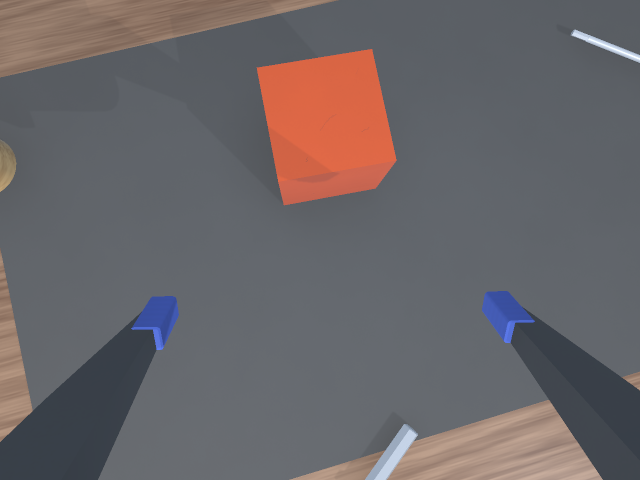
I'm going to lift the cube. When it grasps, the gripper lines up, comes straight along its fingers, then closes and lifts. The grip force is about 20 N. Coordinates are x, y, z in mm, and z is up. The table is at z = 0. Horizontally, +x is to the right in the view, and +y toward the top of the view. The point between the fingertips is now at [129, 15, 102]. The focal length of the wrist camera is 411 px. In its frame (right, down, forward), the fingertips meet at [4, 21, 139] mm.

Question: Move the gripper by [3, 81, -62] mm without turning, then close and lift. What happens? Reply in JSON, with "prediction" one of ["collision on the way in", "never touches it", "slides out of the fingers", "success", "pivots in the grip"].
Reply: {"prediction": "success"}

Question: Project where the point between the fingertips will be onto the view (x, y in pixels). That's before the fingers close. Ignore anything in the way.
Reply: [328, 137]

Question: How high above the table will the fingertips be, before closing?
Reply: 39 mm
